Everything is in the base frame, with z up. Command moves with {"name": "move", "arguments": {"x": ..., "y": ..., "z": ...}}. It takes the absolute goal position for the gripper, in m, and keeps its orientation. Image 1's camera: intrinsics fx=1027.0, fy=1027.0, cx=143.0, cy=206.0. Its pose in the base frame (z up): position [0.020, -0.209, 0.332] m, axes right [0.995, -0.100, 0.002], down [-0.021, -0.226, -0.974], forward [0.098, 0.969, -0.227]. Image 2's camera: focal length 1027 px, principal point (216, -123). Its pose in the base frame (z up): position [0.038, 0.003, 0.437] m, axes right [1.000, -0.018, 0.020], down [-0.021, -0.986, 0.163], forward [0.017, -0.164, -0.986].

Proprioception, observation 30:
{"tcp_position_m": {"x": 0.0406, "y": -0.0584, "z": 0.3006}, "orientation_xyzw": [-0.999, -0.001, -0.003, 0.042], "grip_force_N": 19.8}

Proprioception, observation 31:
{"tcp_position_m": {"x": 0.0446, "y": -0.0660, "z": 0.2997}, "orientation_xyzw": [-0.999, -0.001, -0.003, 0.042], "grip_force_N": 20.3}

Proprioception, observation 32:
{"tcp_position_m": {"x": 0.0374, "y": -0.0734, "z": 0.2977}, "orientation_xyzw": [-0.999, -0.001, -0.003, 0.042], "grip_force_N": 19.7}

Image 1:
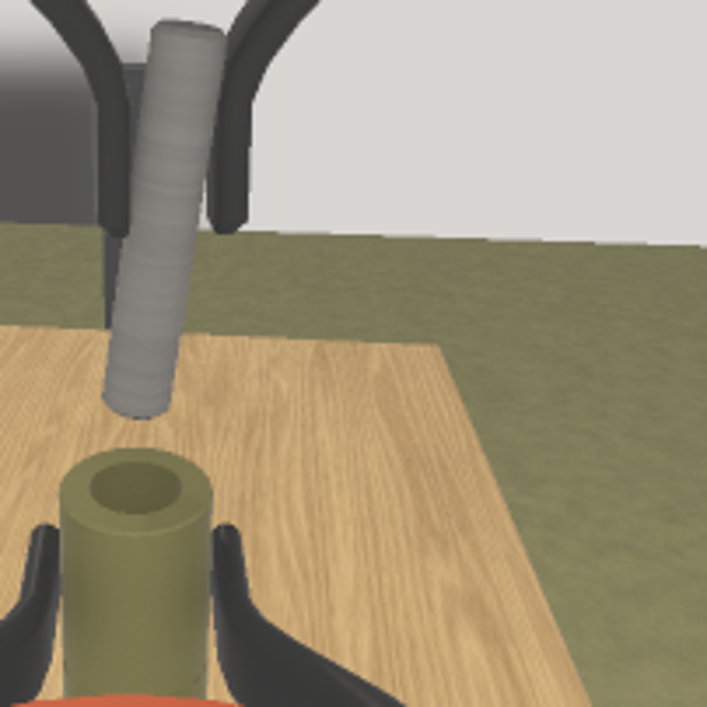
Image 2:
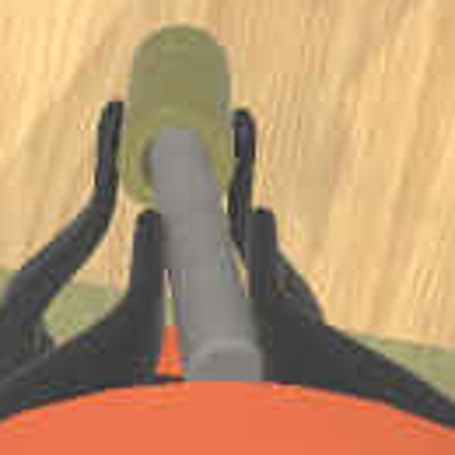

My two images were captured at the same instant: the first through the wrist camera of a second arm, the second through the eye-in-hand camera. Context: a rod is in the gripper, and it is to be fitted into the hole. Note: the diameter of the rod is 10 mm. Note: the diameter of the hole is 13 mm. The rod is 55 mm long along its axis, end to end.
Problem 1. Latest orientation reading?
[-0.999, -0.001, -0.003, 0.042]
